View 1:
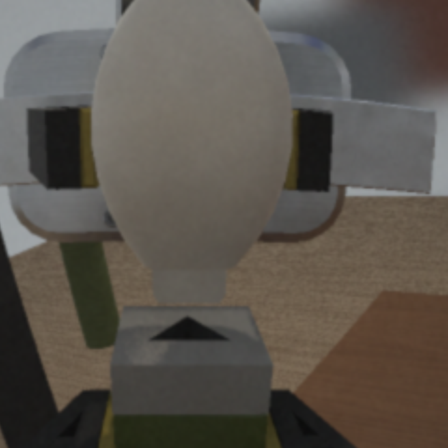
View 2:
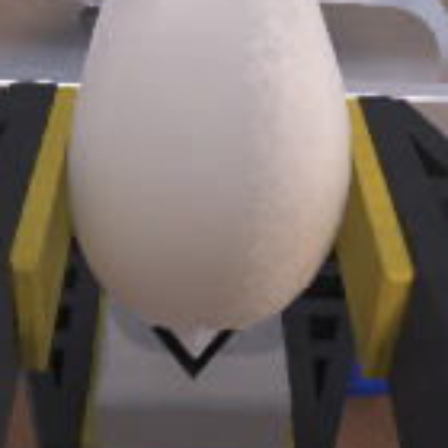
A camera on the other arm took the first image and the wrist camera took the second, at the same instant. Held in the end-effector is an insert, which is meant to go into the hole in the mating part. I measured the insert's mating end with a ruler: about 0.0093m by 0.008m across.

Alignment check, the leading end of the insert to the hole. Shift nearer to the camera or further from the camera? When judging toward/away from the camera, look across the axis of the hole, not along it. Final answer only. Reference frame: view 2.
Further
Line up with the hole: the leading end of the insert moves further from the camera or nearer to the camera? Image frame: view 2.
Further
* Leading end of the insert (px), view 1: [188, 297]
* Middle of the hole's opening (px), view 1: [188, 331]
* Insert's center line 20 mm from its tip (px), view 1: [189, 144]
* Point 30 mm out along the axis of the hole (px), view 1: [191, 93]
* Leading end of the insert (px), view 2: [195, 327]
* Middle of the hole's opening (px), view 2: [193, 339]
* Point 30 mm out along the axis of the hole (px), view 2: [208, 76]
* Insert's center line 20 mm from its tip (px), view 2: [206, 154]
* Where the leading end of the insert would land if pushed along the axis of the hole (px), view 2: [193, 355]
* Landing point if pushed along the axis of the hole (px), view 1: [188, 324]
